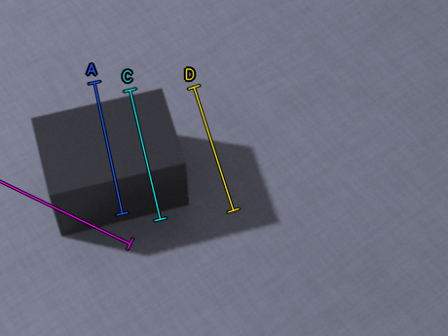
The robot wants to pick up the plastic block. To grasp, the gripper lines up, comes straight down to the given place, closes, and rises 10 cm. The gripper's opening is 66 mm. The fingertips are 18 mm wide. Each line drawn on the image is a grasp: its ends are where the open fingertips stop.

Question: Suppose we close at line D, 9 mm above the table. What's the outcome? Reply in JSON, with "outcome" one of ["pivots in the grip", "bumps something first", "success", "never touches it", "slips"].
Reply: {"outcome": "never touches it"}
